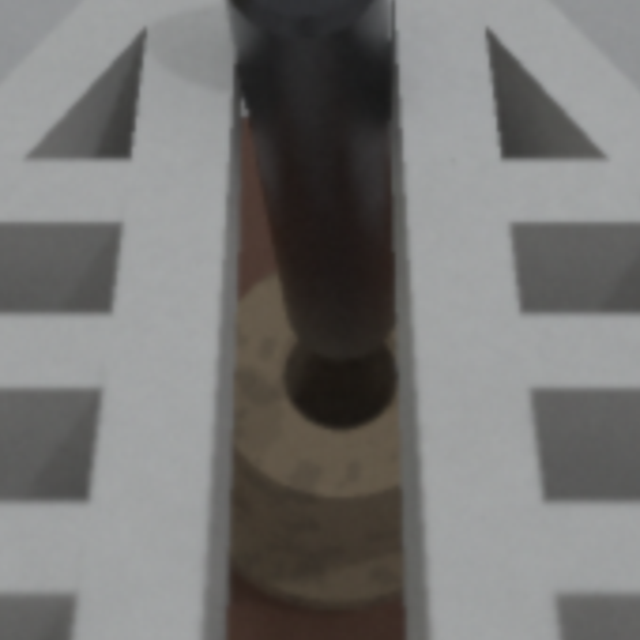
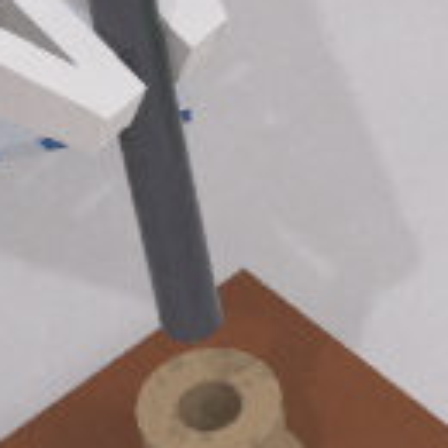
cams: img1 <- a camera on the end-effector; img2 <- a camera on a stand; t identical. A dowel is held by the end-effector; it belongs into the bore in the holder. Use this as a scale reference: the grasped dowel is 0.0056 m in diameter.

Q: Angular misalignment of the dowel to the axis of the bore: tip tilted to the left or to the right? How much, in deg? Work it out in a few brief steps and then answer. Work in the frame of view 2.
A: Tip at (192, 325)
30 mm back along its center line: (135, 60)
If it were straight, that would be at (153, 82)
The difference has a component of 15.2 px to the left
At about 12.28 px/mm, that's 15.2 / 12.28 = 1.2 mm
Its top leans asin(1.2 / 30) = 2° that way, so its tip points to the right
Final answer: Right, 2 deg
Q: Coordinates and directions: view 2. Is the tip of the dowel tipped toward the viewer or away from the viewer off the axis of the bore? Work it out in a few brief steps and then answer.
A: Tip at (192, 325)
30 mm back along its center line: (135, 60)
If it were straight, that would be at (153, 82)
The difference has a component of 26.6 px away from the viewer
At about 8.16 px/mm, that's 26.6 / 8.16 = 3.3 mm
Its top leans asin(3.3 / 30) = 6° that way, so its tip points toward the viewer
Final answer: Toward
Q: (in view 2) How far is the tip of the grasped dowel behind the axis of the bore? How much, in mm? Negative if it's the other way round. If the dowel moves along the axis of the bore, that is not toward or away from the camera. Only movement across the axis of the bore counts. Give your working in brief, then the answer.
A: View 2: tip at (192, 325), bore at (209, 403)
View 1: tip at (342, 306), bore at (340, 373)
Let g be the gap along the axis, d the offset away from view 2's camera, and s the offset to the right in view 2
s ≈ -0.4 mm
In view 2 it looks 7.1 mm out along the axis: 0.64 g + 0.76 d = 7.1
In view 1 it looks 3.2 mm out along the axis: 0.36 g - 0.7 d + 0.61 s = 3.2
Solving: g = 10.5 mm, d = 0.5 mm
Final answer: 0.5
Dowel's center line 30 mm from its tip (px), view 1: (315, 73)
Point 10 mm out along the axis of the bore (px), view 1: (342, 299)
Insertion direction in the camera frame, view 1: [0.00, 0.45, 0.89]
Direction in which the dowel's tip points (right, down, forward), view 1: [0.04, 0.35, 0.94]
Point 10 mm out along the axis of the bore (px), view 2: (198, 332)
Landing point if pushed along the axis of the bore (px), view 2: (204, 400)
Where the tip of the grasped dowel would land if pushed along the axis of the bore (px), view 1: (340, 384)
